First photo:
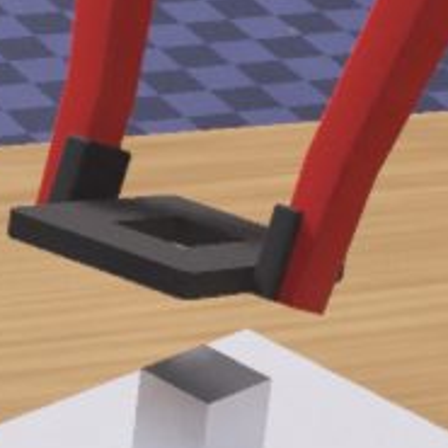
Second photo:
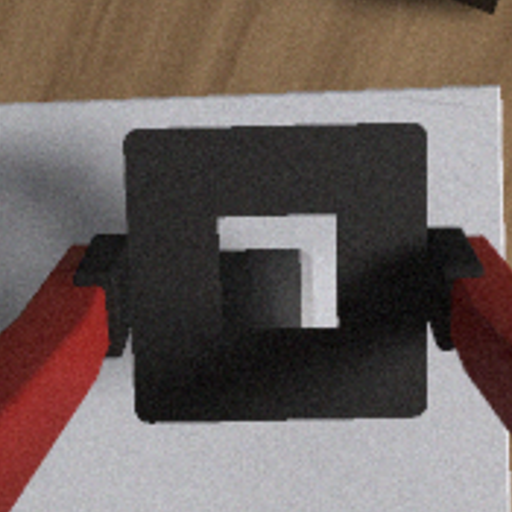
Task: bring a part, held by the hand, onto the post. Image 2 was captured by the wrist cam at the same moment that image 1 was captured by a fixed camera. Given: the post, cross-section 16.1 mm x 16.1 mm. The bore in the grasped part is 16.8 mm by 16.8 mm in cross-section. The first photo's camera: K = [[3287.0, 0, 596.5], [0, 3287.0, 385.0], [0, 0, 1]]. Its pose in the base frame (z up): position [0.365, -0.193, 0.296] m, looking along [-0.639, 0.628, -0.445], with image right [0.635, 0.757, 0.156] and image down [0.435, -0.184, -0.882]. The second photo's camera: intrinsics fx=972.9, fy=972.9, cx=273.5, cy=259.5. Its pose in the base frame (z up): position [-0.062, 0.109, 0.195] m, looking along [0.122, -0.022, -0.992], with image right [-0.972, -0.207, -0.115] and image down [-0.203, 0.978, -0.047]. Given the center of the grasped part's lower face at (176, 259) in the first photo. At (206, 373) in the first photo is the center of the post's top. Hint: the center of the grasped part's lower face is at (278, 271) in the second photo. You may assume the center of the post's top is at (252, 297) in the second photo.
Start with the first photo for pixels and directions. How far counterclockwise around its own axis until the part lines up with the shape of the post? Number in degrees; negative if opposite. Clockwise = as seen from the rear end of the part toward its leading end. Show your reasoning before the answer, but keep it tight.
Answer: Across its leading end, its midline runs from (87, 227) to (268, 291)
Matched to the post, that would run from (87, 227) to (268, 291)
So it's rolled about 0°
So: 0
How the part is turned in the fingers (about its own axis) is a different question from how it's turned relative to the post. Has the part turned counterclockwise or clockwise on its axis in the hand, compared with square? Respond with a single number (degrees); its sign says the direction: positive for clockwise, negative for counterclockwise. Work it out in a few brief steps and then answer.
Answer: Across its leading end, its midline runs from (87, 227) to (268, 291)
Square in the fingers, that would run from (87, 227) to (268, 291)
So it's rolled about 0°
So: 0
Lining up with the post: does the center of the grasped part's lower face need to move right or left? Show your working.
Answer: Leading end at (176, 259), post at (206, 373)
Gap along the axis ≈ 20.2 mm
Pushed straight on, it lands at (164, 364)
Its miss has a component of 42.8 px left
Scale that way ≈ 5.85 px/mm
Offset = 42.8 / 5.85 = 7.3 mm
So: right
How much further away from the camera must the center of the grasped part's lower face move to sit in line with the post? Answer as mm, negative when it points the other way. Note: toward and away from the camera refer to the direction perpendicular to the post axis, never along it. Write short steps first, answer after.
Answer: Leading end at (176, 259), post at (206, 373)
Gap along the axis ≈ 20.2 mm
Pushed straight on, it lands at (164, 364)
Its miss has a component of 4.1 px away from the camera
Scale that way ≈ 2.65 px/mm
Offset = 4.1 / 2.65 = 1.5 mm
So: -1.5
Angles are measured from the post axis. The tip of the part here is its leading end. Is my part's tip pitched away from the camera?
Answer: No.
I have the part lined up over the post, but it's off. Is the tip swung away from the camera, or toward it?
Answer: Toward the camera.
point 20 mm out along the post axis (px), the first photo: (218, 269)
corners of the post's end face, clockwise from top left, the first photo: (140, 368), (204, 343), (272, 378), (208, 404)
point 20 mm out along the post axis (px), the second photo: (233, 296)
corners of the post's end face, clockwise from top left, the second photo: (204, 250), (300, 248), (301, 346), (205, 346)
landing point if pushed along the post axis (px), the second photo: (291, 275)
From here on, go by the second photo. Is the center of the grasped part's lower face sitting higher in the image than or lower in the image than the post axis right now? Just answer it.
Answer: higher
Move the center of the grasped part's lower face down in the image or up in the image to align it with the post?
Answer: down
